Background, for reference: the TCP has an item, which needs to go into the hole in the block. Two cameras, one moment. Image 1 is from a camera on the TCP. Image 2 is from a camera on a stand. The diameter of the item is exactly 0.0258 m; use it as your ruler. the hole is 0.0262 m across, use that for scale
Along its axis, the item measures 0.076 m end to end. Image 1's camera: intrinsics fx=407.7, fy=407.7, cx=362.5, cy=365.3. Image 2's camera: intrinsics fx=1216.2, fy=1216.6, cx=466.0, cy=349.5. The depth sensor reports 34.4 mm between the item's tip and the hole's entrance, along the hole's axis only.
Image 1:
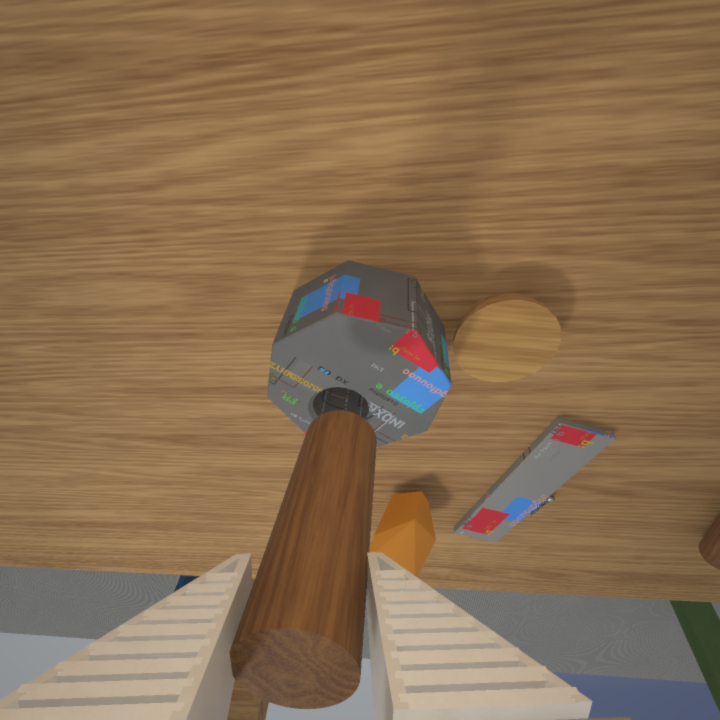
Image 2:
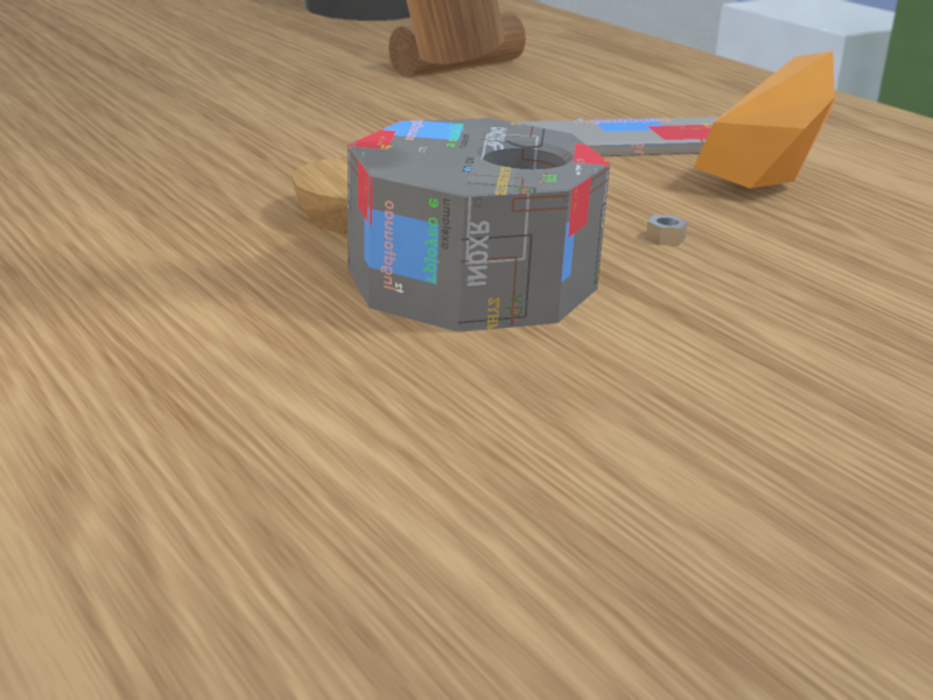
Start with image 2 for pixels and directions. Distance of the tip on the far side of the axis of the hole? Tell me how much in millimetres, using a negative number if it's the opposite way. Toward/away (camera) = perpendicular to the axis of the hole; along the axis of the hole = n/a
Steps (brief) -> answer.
Image 2: tip at (461,45), hole at (524,154)
Image 1: tip at (341,441), hole at (340,410)
Let g be the gap along the axis, d the offset away from image 2's camera, and s the offset to the right in image 2
s ≈ -21.0 mm
In image 2 it looks 30.7 mm out along the axis: 0.96 g + 0.29 d + 0.01 s = 30.7
In image 1 it looks 2.0 mm across the axis (right is positive): 0.92 d - 0.4 s = 2.0
Solving: g = 34.3 mm, d = -7.0 mm
=> -7.0
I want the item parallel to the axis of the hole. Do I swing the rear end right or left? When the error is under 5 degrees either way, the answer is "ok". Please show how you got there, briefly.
Tip at (461,45)
10 mm back along its center line: (454,13)
If it were straight, that would be at (463,11)
The difference has a component of 8.3 px left
At about 3.42 px/mm, that's 8.3 / 3.42 = 2.4 mm
Its rear end leans asin(2.4 / 10) = 14° that way, so its tip points right
=> Right
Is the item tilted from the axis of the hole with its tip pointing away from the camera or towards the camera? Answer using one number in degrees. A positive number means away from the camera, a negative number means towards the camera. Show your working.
If it were straight, the item would be seen about 78° from end-on
It's seen about 70° from end-on
Its rear end leans 78 - 70 = 8° towards the camera, so its tip points away from the camera
=> 8
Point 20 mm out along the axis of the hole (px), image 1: (334,445)
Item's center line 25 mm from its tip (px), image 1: (331,488)
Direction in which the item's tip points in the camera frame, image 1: [0.07, -0.41, 0.91]
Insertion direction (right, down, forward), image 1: [0.08, -0.65, 0.75]
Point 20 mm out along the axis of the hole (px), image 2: (529,91)
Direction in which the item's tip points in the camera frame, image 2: [0.20, 0.81, 0.55]
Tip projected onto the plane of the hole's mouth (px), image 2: (457,157)
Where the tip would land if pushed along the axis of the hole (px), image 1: (350,376)
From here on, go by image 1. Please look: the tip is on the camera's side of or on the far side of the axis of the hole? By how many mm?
22.0 mm to the camera's side
